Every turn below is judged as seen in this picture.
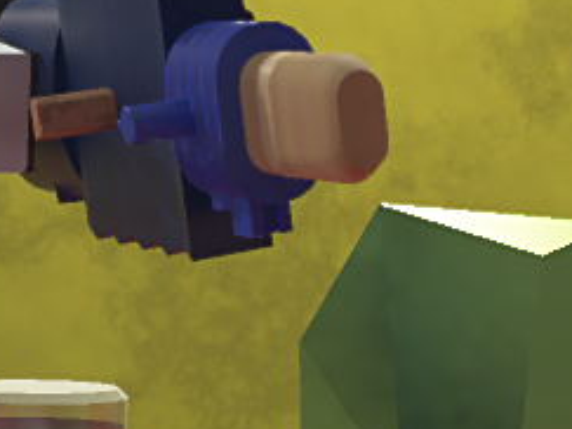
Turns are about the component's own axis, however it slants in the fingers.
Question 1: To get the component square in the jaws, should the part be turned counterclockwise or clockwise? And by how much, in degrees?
8° clockwise
